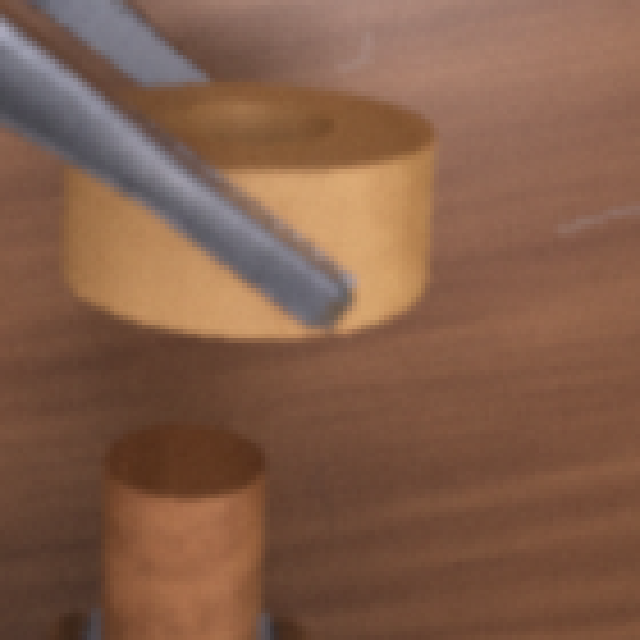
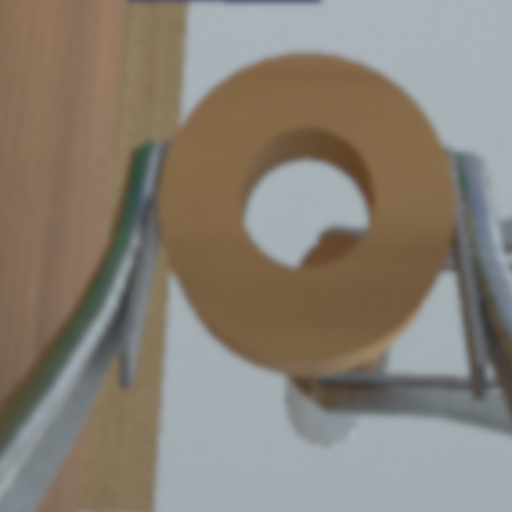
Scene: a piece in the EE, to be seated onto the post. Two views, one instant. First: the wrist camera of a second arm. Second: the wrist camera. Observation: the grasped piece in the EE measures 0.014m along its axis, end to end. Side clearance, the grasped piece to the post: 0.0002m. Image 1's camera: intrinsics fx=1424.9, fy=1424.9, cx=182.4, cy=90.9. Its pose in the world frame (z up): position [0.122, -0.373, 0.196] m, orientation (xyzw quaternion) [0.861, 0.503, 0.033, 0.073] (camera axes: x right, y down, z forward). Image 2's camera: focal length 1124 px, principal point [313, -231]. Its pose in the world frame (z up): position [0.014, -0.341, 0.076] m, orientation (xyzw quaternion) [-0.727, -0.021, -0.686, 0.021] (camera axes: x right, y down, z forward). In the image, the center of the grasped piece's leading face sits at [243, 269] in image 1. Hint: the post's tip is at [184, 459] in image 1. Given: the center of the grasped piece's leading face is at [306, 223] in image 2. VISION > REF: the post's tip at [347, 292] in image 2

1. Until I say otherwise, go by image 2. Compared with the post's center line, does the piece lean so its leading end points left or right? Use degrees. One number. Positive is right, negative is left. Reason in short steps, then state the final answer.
Leading end at [306, 223]
10 mm back along its center line: [307, 204]
If it were straight, that would be at [307, 204]
The difference has a component of 0.0 px left
At about 8.52 px/mm, that's 0.0 / 8.52 = 0.0 mm
Its tail end leans asin(0.0 / 10) = 0° that way
Answer: 0

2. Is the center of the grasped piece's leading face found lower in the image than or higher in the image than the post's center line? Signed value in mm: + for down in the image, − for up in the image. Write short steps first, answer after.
Leading end at [306, 223], post at [347, 292]
Gap along the axis ≈ 16.6 mm
Pushed straight on, it lands at [305, 251]
Its miss has a component of 40.8 px up in the image
Scale that way ≈ 7.95 px/mm
Offset = 40.8 / 7.95 = 5.1 mm
Answer: -5.1

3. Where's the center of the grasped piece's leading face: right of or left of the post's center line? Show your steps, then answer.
Leading end at [306, 223], post at [347, 292]
Gap along the axis ≈ 16.6 mm
Pushed straight on, it lands at [305, 251]
Its miss has a component of 41.2 px left
Scale that way ≈ 7.37 px/mm
Offset = 41.2 / 7.37 = 5.6 mm
Answer: left
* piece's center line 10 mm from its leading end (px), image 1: [247, 166]
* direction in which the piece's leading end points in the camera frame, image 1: [-0.03, 0.98, 0.22]
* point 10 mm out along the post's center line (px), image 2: [350, 278]
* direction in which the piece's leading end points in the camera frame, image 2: [-0.01, 0.56, 0.83]
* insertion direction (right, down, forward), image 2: [-0.01, 0.56, 0.83]
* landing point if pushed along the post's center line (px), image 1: [237, 433]

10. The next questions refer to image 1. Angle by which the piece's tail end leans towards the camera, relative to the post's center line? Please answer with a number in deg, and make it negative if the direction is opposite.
0

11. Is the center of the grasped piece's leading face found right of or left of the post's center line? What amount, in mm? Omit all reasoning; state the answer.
4.9 mm right

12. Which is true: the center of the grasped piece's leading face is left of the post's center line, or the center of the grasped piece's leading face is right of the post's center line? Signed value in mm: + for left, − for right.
-4.9
